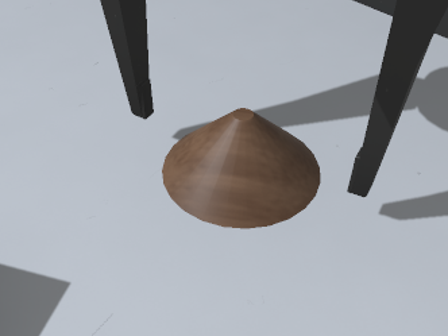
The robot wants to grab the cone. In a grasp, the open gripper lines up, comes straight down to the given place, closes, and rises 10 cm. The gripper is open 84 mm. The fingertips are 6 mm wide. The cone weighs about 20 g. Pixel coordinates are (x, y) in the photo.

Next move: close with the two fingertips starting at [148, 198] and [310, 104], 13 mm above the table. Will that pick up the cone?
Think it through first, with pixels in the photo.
Way in: clear.
The fingers overlap it by 14 mm from their tips.
They meet a corner or a slope.
That's too steep for friction to hold.
Answer: No
